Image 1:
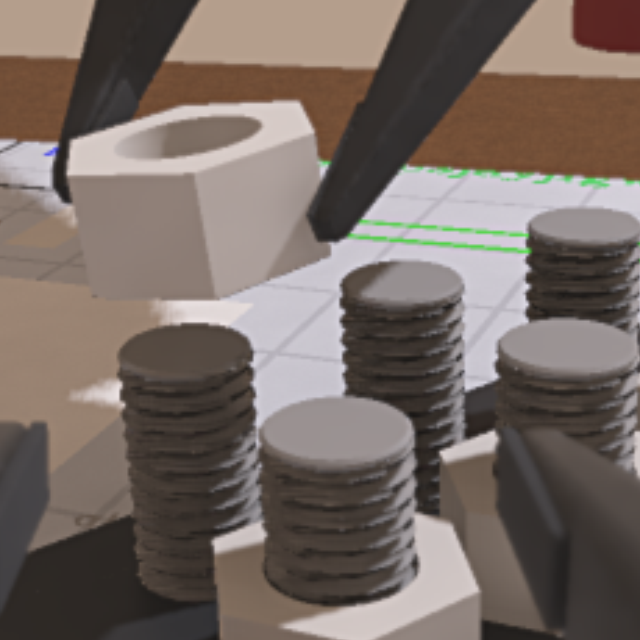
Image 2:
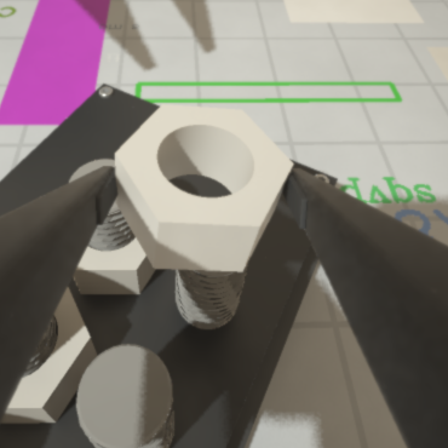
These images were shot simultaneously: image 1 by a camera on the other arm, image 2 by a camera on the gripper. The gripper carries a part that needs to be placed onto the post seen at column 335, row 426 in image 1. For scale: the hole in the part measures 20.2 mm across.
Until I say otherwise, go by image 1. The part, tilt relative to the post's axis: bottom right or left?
Right
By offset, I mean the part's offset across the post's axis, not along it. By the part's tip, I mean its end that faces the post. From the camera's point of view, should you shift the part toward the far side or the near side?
The near side
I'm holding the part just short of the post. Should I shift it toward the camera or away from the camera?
I should shift it toward the camera.
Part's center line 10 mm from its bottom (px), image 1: (196, 186)
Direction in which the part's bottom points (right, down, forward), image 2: [-0.11, 0.70, 0.71]
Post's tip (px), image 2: (102, 184)
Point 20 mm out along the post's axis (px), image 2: (92, 135)
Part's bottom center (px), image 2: (196, 207)
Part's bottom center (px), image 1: (208, 256)
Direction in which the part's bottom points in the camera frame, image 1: [0.16, 0.92, 0.37]
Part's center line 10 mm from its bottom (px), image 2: (201, 180)
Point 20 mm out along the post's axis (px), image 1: (329, 275)
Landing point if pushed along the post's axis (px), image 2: (194, 238)
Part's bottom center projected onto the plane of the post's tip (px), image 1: (215, 351)
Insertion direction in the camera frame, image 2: [-0.02, 0.67, 0.74]
